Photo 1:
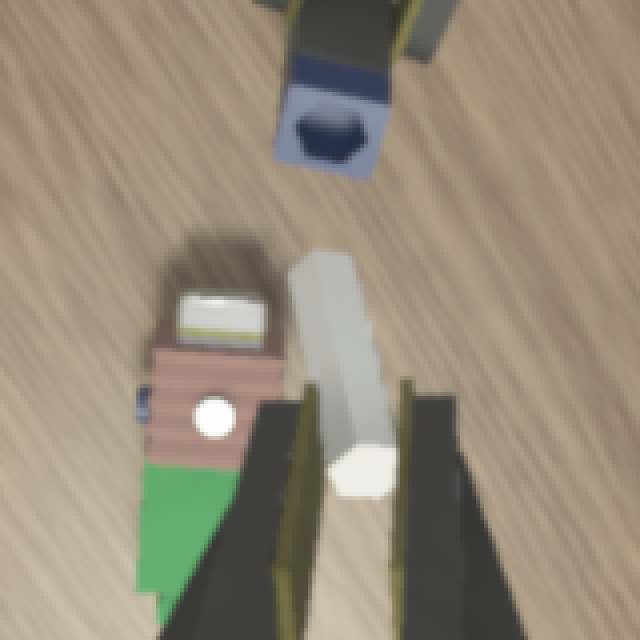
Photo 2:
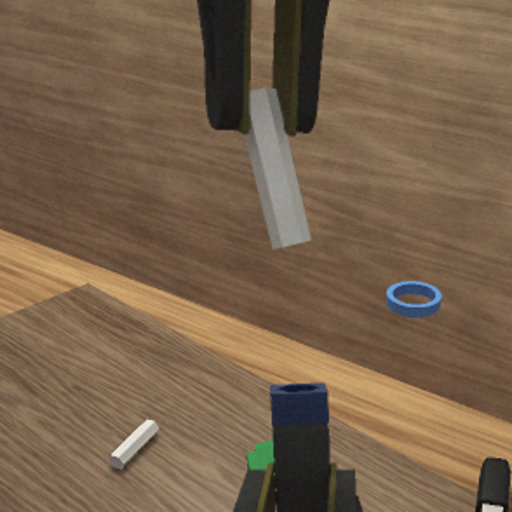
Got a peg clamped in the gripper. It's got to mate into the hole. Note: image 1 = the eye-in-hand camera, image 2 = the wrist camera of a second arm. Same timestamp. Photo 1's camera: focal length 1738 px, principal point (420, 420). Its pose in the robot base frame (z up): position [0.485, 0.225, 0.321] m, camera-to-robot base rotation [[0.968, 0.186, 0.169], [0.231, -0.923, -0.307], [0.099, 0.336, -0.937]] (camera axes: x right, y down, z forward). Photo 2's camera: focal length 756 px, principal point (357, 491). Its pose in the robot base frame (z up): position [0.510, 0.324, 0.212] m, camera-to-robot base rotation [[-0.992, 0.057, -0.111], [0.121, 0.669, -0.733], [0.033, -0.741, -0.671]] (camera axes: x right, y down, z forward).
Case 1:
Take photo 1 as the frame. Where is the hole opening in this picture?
(331, 133)
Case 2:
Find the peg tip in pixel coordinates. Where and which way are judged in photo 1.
(323, 277)
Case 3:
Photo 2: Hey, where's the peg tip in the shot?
(292, 245)
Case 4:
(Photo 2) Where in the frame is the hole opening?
(298, 388)
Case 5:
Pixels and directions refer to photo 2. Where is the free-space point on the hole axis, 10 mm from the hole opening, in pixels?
(296, 340)
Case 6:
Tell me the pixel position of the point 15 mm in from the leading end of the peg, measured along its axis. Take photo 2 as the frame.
(272, 164)
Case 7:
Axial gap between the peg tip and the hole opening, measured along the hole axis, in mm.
28.8 mm
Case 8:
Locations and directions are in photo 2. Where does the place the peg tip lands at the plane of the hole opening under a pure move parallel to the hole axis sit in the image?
(298, 389)
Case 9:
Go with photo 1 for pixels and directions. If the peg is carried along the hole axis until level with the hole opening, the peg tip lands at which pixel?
(334, 122)
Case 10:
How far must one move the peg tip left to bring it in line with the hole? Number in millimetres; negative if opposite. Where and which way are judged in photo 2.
0.0
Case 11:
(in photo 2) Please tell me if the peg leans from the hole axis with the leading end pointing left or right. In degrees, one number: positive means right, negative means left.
12
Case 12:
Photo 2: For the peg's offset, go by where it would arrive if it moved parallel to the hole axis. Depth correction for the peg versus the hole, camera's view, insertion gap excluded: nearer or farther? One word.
farther
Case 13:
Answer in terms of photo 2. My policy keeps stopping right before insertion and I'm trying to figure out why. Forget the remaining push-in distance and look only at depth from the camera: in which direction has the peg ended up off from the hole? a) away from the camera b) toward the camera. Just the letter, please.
b
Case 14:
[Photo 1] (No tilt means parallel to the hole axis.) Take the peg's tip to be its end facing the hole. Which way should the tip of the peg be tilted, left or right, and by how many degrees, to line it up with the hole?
Right, 11 degrees
